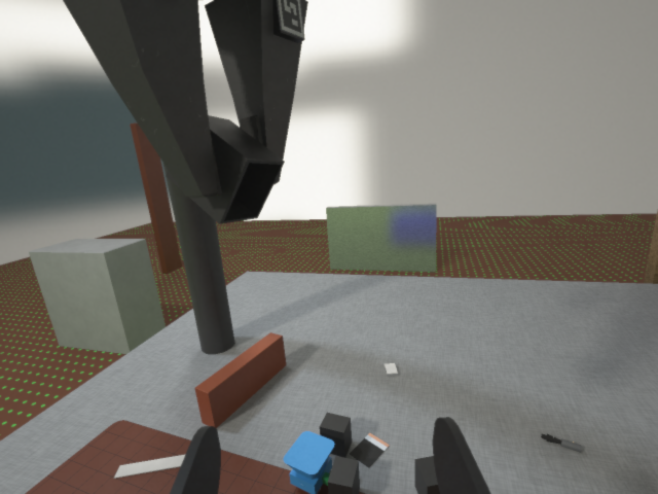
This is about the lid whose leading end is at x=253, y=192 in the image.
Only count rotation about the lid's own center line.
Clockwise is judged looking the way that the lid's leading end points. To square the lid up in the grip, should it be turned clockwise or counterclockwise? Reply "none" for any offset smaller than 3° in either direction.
Clockwise
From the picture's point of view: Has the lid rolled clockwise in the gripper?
Yes
